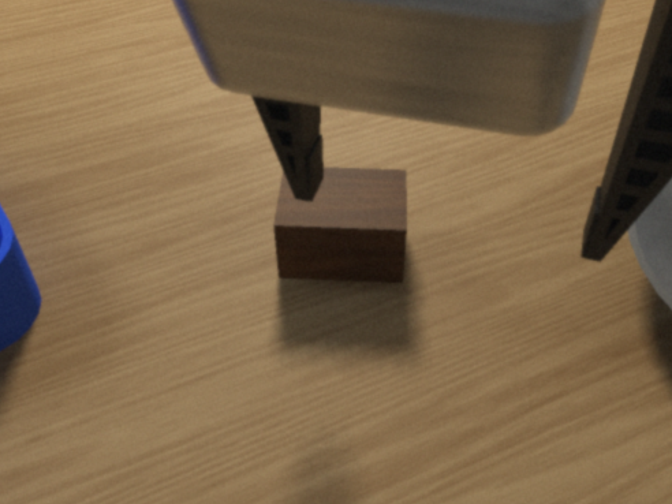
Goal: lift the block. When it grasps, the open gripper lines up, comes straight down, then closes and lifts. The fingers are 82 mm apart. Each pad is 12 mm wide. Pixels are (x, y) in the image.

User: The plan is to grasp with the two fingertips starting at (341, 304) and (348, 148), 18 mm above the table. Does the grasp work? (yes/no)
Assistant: yes
